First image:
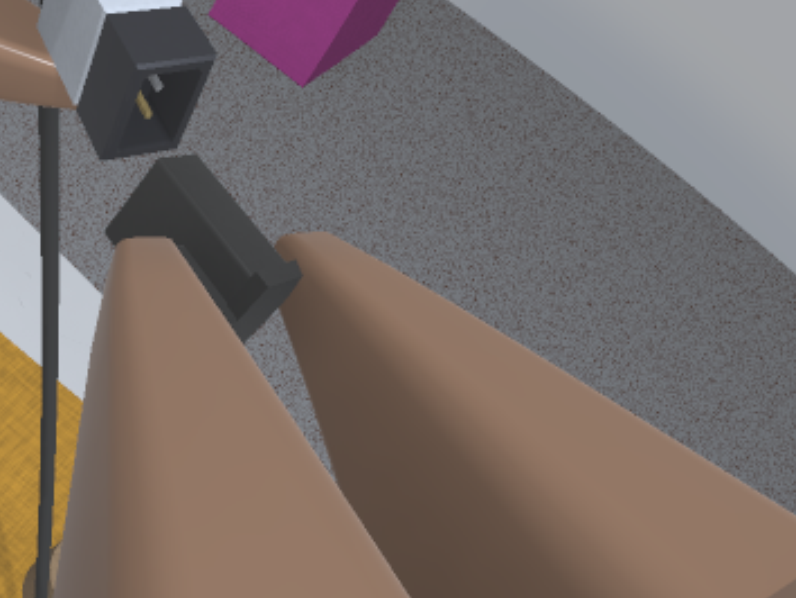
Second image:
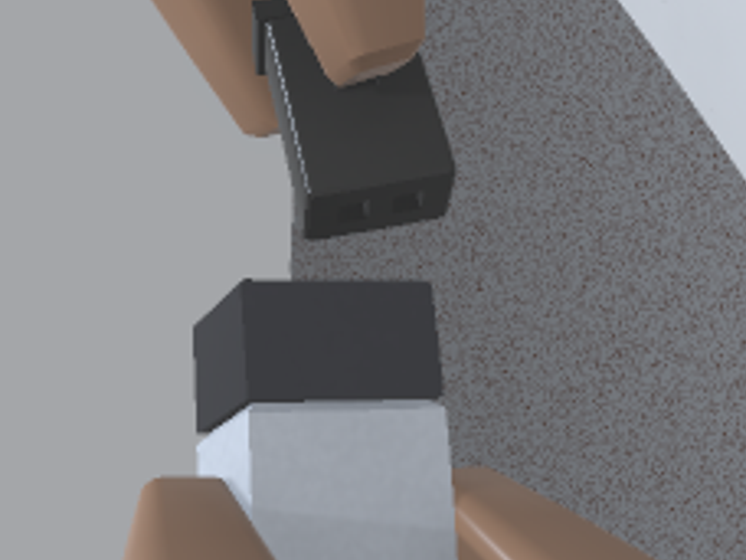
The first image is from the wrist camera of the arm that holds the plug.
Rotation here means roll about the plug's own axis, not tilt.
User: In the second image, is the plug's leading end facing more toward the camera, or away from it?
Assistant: Toward

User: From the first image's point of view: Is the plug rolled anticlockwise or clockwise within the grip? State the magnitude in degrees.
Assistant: Clockwise, 19°

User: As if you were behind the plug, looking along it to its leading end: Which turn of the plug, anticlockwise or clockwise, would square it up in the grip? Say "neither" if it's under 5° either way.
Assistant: Anticlockwise

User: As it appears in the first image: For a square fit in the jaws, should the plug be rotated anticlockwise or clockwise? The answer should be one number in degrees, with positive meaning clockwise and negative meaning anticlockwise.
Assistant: -19

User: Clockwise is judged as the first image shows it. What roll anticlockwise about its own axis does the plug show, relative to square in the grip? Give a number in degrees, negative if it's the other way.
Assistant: -19

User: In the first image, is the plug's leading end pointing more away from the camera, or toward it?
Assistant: Away
